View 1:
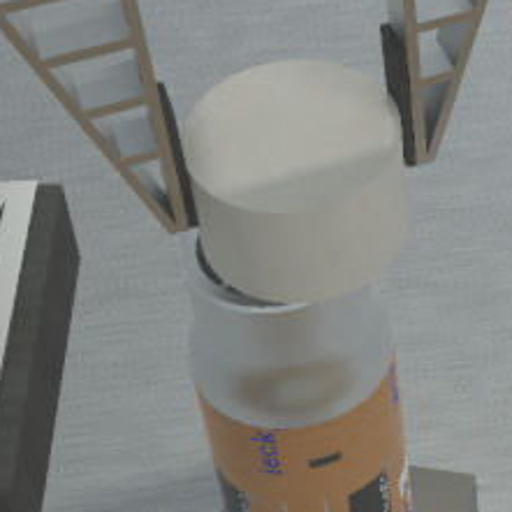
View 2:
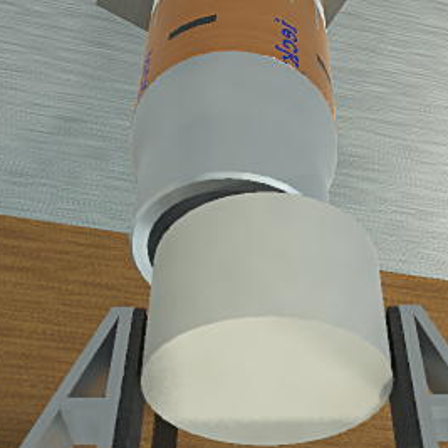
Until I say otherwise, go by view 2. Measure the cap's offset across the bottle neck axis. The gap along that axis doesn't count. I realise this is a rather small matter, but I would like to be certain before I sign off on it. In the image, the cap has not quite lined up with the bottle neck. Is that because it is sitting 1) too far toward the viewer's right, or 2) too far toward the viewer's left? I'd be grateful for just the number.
1
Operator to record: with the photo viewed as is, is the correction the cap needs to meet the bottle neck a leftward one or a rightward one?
Leftward
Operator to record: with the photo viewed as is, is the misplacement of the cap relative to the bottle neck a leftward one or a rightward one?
Rightward
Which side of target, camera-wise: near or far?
Far.
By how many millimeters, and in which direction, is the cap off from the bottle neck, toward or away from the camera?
1.4 mm away from the camera
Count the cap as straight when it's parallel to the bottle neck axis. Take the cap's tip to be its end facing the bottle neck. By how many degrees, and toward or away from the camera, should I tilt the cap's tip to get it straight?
3 degrees, away from the camera.
